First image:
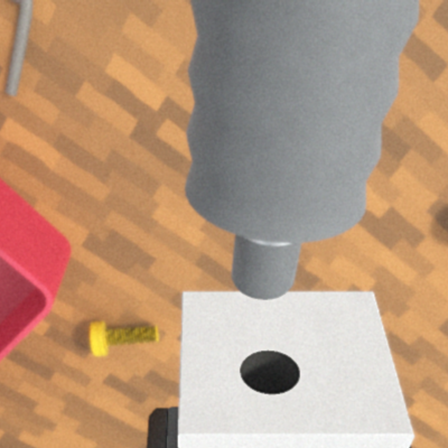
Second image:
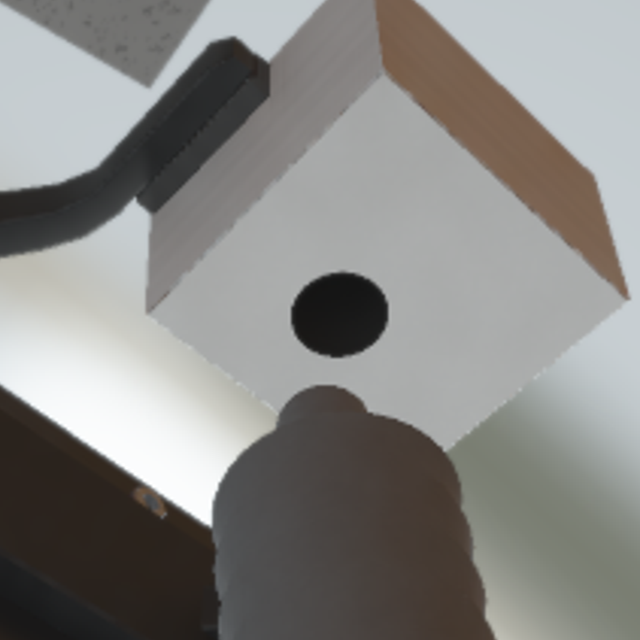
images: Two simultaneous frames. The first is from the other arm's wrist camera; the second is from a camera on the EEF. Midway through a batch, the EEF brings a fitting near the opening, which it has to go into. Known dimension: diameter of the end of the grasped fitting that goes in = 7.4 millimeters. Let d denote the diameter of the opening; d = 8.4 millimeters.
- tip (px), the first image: (261, 282)
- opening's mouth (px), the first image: (270, 371)
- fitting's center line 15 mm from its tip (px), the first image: (280, 157)
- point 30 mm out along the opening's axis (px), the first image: (296, 166)
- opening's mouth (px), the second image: (339, 315)
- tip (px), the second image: (321, 419)
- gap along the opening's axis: 16.0 mm
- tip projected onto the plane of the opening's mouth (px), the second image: (314, 303)
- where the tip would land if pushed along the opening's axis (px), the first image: (252, 374)
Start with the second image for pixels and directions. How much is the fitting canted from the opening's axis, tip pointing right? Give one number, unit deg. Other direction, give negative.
-3.1
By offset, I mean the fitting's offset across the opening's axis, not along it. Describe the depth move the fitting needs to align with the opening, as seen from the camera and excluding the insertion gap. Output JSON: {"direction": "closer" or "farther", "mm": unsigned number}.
{"direction": "farther", "mm": 1.4}
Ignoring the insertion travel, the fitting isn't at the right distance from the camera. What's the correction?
Move it farther from the camera.
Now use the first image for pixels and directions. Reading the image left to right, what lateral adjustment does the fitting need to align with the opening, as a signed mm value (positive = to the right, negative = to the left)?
+2.3 mm
